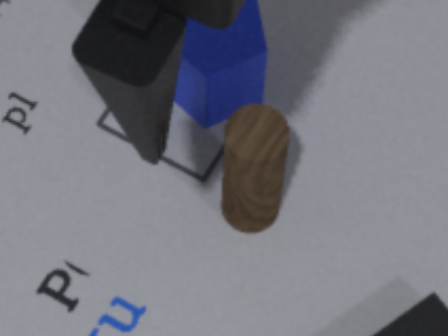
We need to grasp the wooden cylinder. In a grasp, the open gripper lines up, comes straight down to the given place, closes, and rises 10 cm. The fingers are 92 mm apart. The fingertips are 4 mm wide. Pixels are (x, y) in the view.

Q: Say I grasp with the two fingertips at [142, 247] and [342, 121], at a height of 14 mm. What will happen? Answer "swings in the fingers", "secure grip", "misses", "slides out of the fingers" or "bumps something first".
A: secure grip
